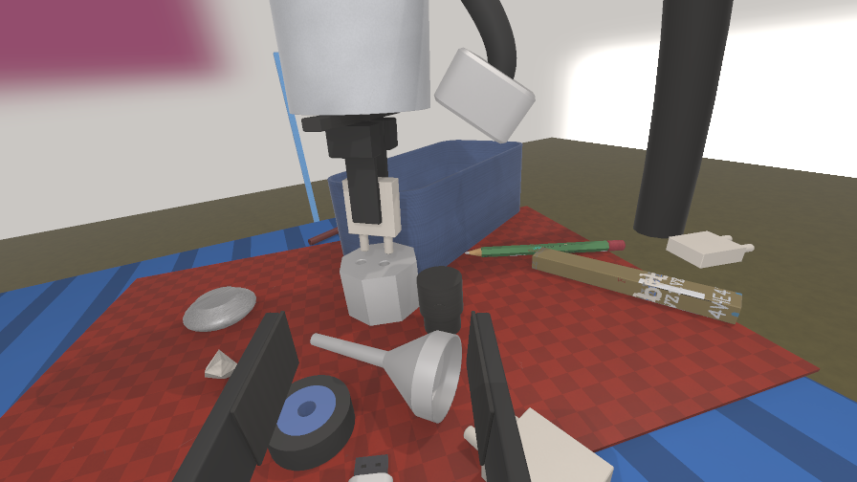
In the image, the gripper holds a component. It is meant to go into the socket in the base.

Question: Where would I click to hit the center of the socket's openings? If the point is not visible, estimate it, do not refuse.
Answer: (372, 262)
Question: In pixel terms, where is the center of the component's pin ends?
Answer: (377, 251)
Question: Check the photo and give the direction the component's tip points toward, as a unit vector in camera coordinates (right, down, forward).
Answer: [0.03, 0.90, 0.43]
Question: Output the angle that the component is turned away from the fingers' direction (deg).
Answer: 0 deg
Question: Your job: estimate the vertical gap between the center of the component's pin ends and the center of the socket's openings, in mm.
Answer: 8.0 mm
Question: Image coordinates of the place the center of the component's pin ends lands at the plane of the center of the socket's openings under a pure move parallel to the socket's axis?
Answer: (378, 261)
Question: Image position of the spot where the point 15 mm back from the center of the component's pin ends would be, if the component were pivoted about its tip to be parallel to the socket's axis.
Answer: (373, 232)
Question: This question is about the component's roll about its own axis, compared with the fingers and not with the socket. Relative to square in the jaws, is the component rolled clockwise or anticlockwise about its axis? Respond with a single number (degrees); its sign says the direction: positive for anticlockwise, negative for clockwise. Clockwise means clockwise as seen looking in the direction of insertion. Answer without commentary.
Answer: 0
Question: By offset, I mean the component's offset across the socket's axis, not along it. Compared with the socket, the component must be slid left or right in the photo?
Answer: Left
